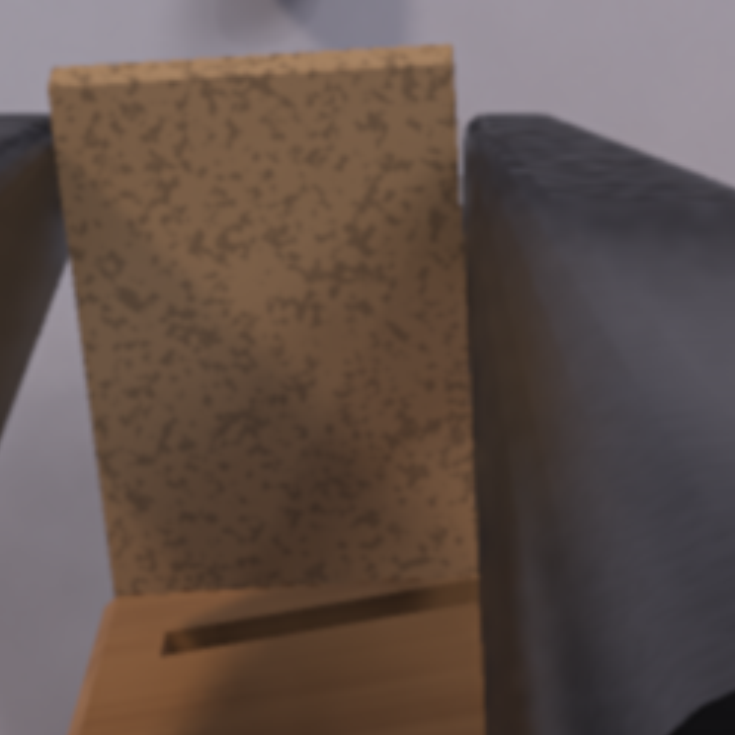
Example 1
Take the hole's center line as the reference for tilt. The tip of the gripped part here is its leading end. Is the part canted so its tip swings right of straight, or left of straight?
Left
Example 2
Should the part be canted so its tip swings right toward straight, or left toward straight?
Right
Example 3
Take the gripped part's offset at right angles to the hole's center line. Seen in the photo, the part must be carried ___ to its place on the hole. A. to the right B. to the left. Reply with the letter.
A
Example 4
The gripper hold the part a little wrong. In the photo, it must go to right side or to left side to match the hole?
Right side
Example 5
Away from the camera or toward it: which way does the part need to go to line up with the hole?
away
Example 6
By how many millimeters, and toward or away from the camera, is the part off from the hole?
1 mm toward the camera.
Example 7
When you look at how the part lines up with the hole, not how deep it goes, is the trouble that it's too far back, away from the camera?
No
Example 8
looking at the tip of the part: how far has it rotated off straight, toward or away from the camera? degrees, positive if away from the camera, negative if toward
+14°
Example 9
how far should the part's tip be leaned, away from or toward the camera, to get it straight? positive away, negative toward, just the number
-14°
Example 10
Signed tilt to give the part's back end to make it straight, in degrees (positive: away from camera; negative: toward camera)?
+14°
